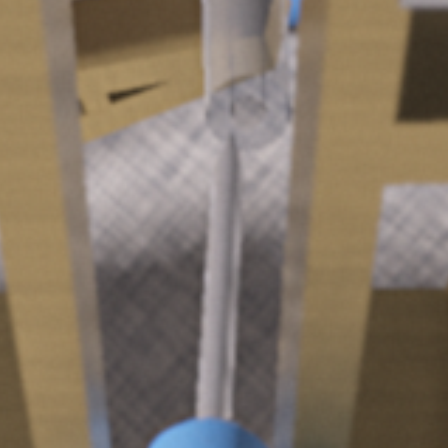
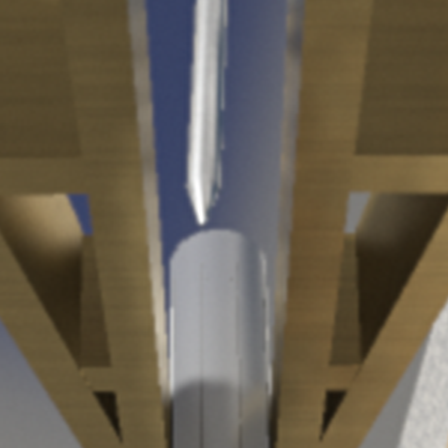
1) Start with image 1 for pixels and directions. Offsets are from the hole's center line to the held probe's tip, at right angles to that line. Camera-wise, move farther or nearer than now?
Farther
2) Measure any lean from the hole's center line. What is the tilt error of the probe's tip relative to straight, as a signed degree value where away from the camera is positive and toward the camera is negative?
-4°
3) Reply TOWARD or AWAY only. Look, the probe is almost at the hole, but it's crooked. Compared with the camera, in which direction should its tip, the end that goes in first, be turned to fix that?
AWAY
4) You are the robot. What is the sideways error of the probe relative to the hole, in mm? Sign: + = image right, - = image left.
-1.8 mm
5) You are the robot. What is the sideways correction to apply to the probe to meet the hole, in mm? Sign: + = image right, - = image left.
+1.8 mm
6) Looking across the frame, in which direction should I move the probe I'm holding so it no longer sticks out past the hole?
To the right.
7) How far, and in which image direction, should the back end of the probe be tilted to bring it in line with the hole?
4° to the right
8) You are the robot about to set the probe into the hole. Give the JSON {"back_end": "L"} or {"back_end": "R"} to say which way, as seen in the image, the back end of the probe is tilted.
{"back_end": "L"}
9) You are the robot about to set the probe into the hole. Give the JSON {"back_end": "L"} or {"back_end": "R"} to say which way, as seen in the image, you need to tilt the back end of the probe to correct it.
{"back_end": "R"}
